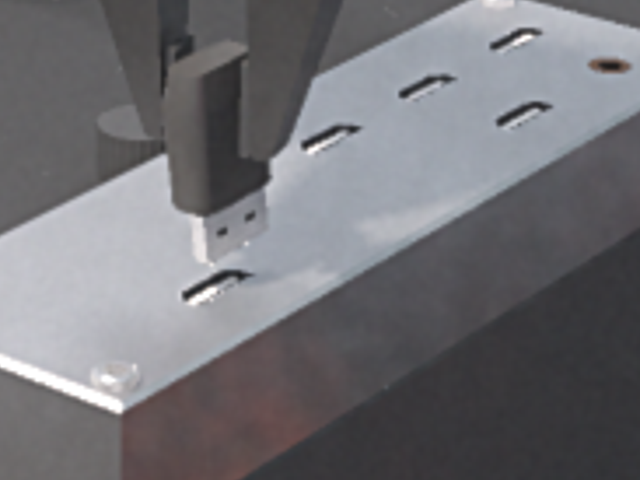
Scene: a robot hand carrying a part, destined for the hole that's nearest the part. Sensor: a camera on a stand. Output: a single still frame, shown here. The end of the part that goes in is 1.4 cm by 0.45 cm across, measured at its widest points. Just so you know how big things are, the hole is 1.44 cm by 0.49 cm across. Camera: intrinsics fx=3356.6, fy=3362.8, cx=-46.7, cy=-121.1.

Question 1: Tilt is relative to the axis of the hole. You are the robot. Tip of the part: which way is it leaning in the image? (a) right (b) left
a

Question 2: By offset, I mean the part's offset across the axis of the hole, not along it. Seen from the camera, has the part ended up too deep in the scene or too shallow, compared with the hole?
Too deep

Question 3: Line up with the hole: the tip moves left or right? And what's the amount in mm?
left, 2 mm

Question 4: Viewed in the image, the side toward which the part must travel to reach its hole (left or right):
Left

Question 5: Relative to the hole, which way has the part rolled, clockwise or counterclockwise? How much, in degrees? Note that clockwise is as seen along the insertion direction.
clockwise, 6 degrees

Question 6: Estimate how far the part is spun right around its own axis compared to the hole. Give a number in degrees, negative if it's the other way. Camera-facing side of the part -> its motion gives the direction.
-6

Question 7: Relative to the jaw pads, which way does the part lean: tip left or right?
right

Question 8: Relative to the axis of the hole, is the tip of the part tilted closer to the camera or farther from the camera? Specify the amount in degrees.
farther, 3 degrees
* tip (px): (228, 245)
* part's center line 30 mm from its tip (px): (209, 71)
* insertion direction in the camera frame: [0.01, 0.95, 0.32]
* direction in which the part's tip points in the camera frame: [0.13, 0.93, 0.35]
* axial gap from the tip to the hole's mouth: 6 mm
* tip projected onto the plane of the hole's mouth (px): (227, 277)
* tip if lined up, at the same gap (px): (214, 253)
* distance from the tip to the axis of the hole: 4 mm
